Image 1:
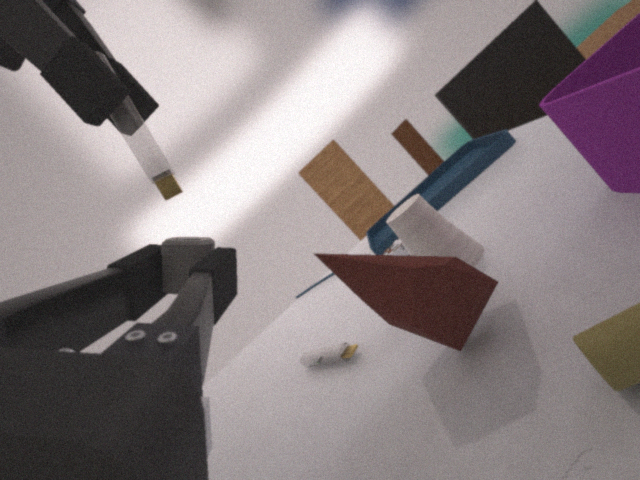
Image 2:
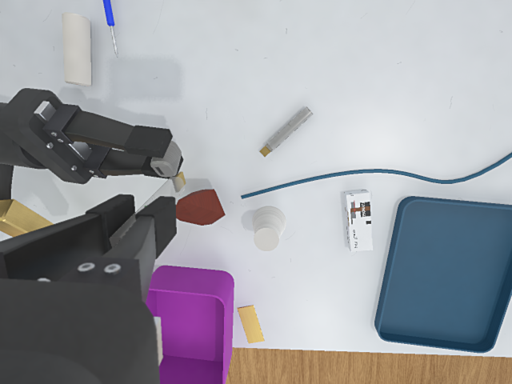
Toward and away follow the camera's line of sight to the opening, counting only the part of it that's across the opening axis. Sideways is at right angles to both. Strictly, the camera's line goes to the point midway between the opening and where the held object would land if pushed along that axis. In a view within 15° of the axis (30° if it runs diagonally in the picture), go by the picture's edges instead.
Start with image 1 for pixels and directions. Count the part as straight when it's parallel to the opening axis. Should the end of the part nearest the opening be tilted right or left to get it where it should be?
left
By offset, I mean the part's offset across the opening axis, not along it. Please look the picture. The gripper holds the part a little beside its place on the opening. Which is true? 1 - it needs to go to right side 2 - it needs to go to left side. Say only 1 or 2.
1
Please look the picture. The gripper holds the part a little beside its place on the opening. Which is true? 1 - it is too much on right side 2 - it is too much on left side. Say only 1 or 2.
2
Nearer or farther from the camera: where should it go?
nearer
